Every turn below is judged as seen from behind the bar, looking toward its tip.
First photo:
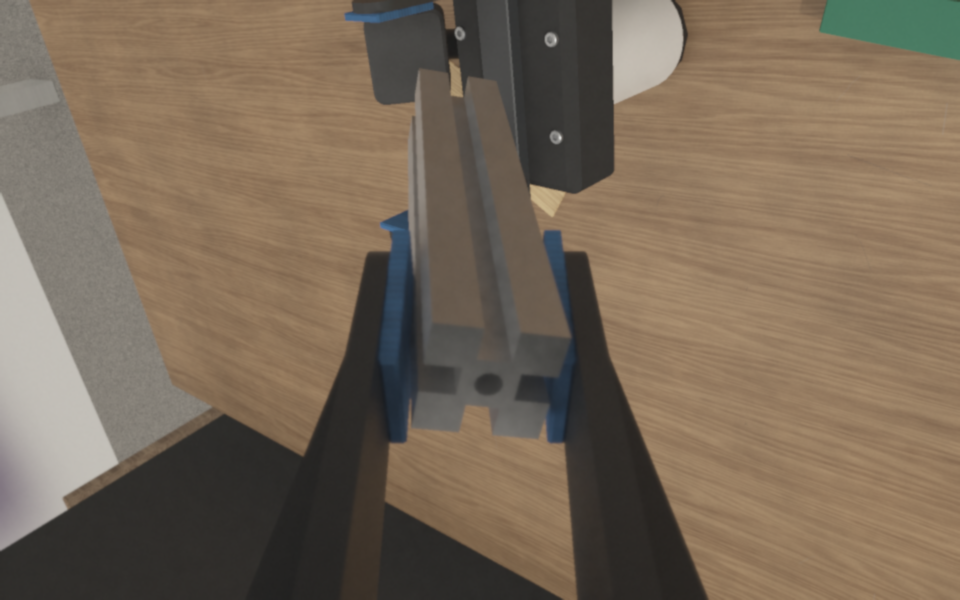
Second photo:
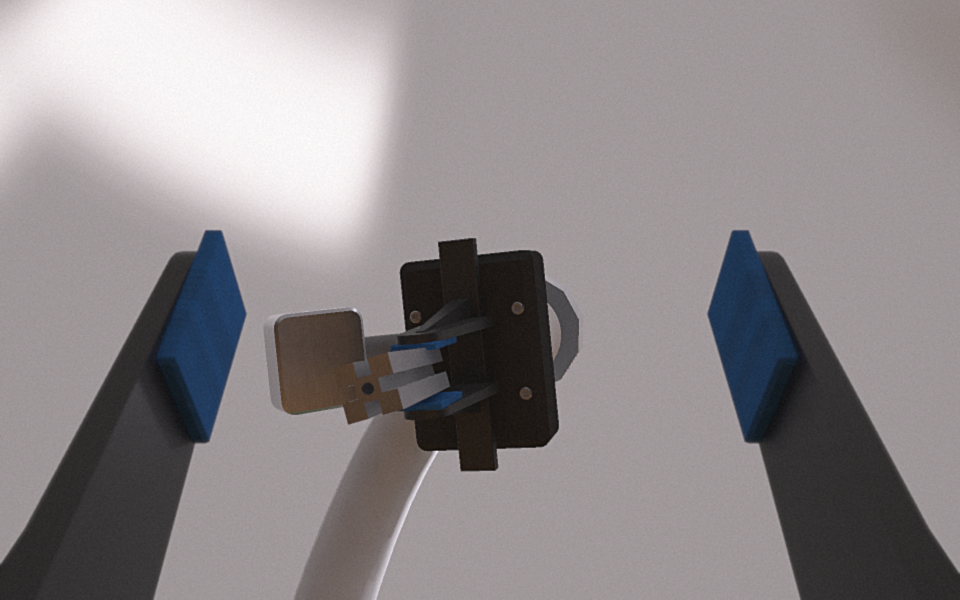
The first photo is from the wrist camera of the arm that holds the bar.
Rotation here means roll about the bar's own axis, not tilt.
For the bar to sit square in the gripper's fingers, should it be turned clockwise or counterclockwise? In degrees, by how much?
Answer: 11 deg counterclockwise
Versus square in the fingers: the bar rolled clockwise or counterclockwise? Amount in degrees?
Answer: 11 deg clockwise
